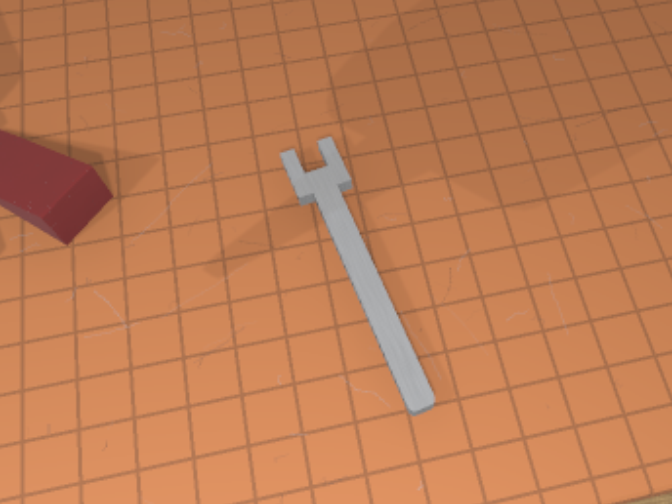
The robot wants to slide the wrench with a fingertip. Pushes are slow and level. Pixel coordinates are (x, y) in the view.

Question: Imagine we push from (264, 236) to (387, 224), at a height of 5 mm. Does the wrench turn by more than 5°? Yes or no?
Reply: Yes
